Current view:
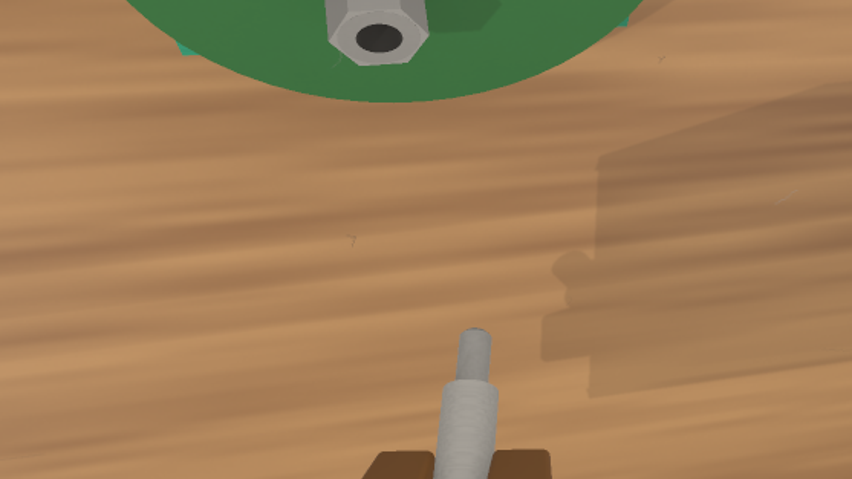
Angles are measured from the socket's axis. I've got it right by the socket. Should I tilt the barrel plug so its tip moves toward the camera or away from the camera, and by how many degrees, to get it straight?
Tip toward the camera, 10.0°
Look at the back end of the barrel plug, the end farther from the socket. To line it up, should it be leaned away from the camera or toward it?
Away
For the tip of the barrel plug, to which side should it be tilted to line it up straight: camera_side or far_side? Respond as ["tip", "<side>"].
["tip", "camera_side"]
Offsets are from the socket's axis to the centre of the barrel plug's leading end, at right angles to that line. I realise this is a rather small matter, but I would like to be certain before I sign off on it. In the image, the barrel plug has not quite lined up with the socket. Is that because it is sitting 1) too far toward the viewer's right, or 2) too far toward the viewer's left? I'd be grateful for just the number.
1
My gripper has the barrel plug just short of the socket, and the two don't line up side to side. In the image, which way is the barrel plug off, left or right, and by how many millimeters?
Right, 9 mm
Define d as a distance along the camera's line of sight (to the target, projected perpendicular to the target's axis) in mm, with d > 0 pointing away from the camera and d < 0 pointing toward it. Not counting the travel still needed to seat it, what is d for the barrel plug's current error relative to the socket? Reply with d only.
44
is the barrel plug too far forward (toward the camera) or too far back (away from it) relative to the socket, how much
too far back, 44 mm
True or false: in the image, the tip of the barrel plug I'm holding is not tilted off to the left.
True
